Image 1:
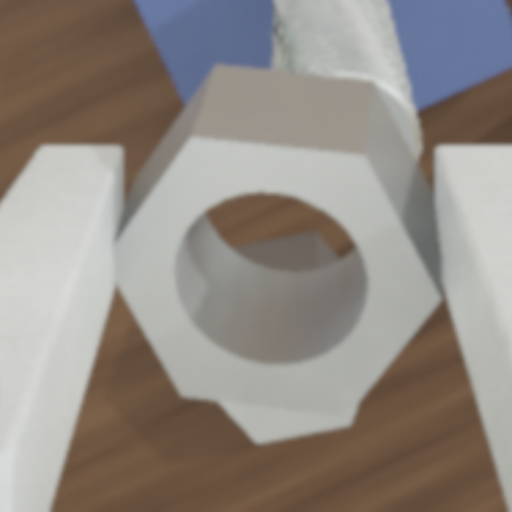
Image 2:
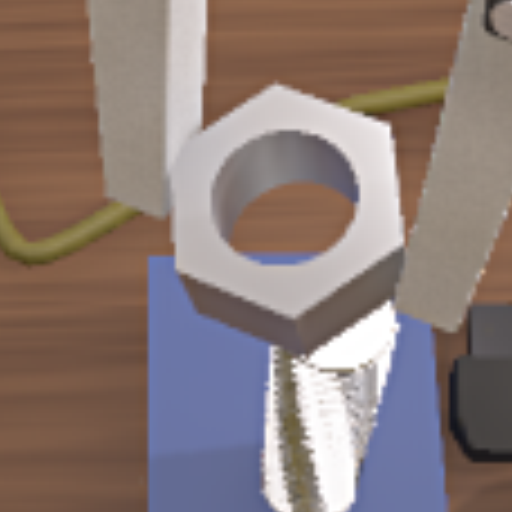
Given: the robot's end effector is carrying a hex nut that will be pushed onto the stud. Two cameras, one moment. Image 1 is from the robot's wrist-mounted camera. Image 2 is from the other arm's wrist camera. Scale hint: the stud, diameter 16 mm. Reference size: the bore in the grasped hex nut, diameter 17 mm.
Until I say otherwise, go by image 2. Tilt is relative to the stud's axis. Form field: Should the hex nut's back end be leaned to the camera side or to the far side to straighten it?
The back end should be leaned 6° to the far side.
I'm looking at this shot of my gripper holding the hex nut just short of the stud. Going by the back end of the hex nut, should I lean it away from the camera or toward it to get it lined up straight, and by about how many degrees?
Away from the camera, 6°
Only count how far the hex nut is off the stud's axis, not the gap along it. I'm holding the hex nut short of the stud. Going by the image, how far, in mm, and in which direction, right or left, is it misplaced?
5.8 mm, left
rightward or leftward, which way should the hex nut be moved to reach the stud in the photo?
rightward
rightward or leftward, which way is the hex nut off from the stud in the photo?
leftward
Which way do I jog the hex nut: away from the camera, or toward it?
toward
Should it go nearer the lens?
Yes
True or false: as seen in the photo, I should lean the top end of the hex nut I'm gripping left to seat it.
False
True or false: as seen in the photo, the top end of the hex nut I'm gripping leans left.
True
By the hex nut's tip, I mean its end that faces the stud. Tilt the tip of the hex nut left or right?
Left
